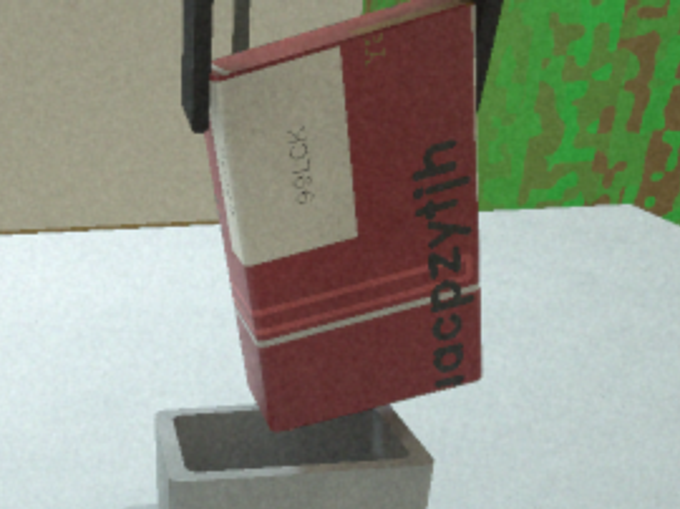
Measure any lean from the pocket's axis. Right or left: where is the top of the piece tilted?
left
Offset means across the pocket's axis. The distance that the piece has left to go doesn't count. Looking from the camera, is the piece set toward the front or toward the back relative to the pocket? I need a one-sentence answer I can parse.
It is set toward the back.
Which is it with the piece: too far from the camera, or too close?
Too far from the camera, 13.5 mm.
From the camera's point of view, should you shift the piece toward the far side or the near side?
The near side
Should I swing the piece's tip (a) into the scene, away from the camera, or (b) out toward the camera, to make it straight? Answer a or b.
b
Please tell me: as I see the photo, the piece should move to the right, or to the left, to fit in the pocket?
To the left
